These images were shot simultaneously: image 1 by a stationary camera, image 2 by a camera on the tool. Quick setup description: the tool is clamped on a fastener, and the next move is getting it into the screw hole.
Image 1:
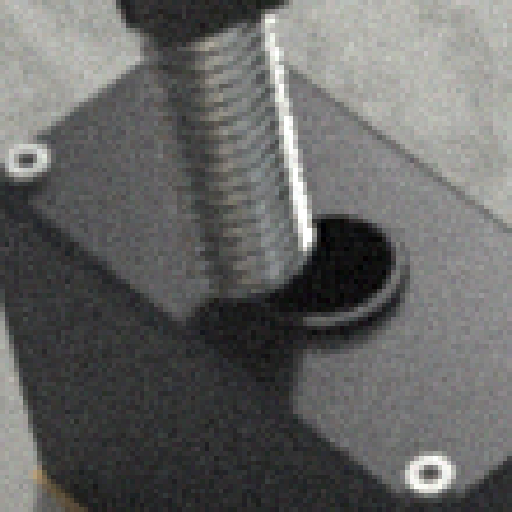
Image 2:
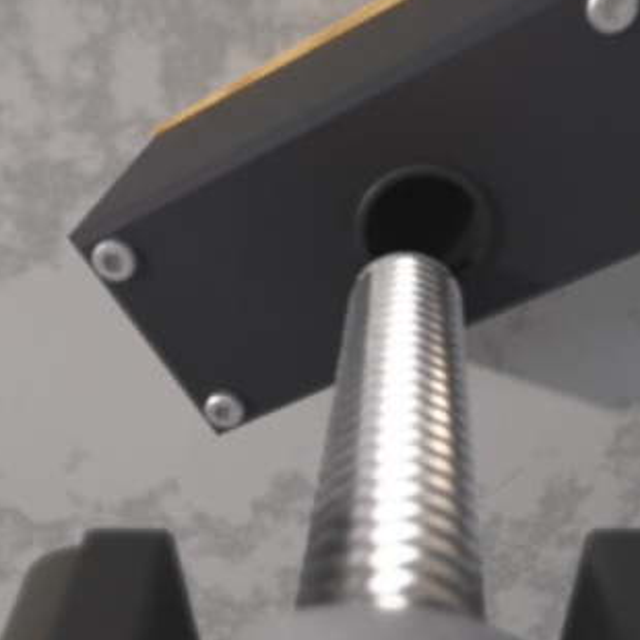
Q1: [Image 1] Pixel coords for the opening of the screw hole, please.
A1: (327, 265)

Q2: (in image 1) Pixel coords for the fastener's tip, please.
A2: (246, 253)

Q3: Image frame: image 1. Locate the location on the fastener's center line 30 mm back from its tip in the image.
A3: (210, 60)

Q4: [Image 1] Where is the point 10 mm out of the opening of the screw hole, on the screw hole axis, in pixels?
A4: (318, 206)

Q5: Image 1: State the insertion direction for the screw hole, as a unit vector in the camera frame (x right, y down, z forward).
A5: [0.14, 0.51, 0.85]

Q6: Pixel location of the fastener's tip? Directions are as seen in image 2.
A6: (406, 301)

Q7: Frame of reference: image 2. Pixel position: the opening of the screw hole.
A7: (423, 232)

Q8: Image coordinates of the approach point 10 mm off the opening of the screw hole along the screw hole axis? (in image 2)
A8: (427, 262)

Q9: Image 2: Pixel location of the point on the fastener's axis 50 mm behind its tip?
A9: (393, 558)

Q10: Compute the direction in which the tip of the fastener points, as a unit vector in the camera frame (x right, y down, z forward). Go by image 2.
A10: [0.05, -0.51, 0.86]

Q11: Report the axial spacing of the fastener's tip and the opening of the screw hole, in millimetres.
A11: 3.2 mm

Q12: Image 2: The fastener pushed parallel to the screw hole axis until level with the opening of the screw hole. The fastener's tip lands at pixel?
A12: (405, 291)

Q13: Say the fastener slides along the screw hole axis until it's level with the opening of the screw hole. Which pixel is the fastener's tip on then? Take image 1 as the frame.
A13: (250, 272)

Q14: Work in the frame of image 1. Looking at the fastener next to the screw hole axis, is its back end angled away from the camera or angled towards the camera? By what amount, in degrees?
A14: Away, 2.9 degrees

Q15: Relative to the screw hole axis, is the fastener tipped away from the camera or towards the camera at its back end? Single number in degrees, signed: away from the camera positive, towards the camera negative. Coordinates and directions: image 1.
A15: +2.9

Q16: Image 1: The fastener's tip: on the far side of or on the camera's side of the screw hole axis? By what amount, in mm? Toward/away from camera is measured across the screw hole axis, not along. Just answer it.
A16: Far side, 1.1 mm

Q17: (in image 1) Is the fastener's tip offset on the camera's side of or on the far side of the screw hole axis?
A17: Far side

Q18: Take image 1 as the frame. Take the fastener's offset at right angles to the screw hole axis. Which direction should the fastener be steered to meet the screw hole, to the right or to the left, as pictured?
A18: It should be steered to the right.

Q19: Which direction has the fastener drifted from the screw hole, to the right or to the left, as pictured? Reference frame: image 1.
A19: It has drifted to the left.
